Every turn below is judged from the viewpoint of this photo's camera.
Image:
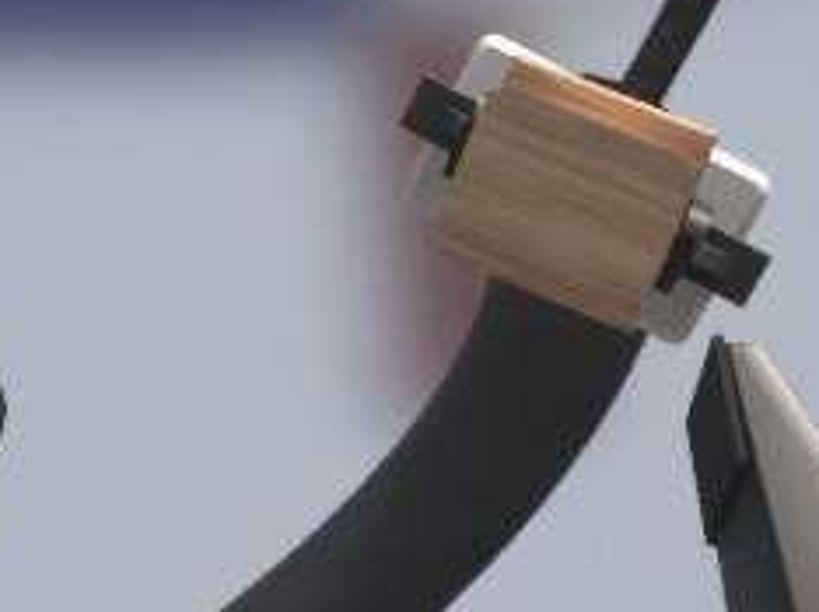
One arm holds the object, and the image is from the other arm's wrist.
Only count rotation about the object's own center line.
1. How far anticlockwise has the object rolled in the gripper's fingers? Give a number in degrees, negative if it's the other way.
6

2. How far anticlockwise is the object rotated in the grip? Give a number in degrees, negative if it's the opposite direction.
6

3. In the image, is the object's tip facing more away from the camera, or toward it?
toward
